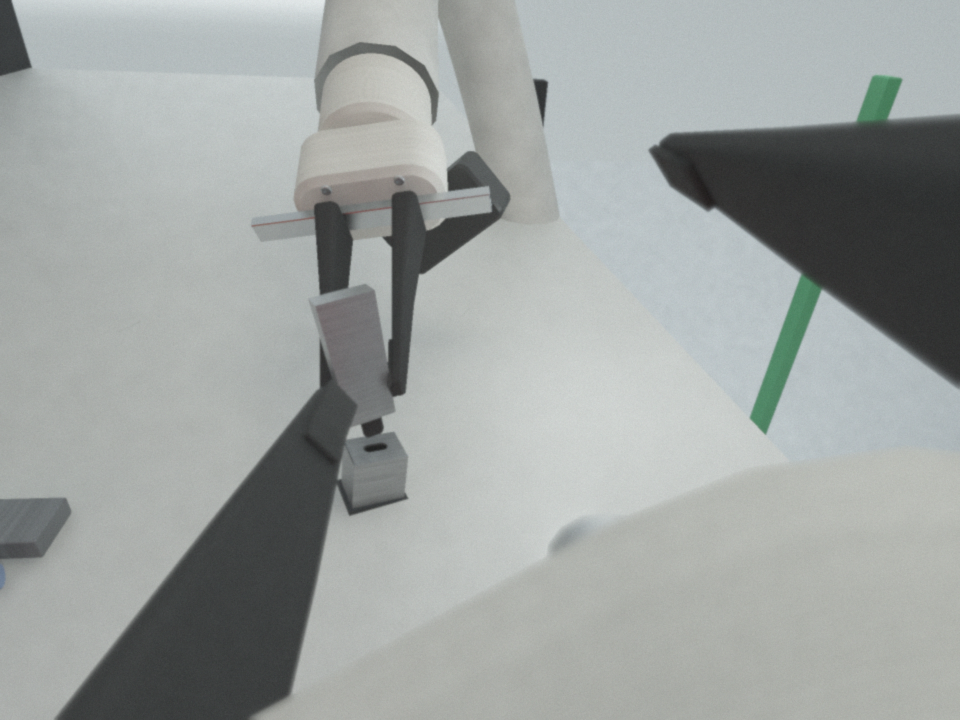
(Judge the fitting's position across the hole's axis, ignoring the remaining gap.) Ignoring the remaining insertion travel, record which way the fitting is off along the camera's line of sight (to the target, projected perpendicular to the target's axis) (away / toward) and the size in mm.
Toward, 4.3 mm
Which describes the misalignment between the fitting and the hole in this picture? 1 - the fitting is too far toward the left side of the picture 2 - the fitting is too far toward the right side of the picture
1
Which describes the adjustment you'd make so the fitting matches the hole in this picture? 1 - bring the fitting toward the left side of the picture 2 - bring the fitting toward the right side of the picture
2
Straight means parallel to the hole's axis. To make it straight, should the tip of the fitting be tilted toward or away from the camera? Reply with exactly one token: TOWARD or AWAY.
AWAY
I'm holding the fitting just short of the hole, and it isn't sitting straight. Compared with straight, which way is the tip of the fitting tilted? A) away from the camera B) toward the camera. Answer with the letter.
B
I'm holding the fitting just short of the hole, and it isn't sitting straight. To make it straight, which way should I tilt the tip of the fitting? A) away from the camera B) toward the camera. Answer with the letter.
A
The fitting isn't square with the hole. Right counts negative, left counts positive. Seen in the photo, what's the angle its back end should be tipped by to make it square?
-15°
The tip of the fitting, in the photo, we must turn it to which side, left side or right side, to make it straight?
left
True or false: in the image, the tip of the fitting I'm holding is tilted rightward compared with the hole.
True
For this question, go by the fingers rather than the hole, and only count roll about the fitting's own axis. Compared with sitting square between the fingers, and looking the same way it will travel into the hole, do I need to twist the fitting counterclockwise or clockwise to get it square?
clockwise
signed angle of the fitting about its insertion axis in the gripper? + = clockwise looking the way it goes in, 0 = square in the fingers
-28°
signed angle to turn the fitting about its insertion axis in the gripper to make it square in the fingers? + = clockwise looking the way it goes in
+28°
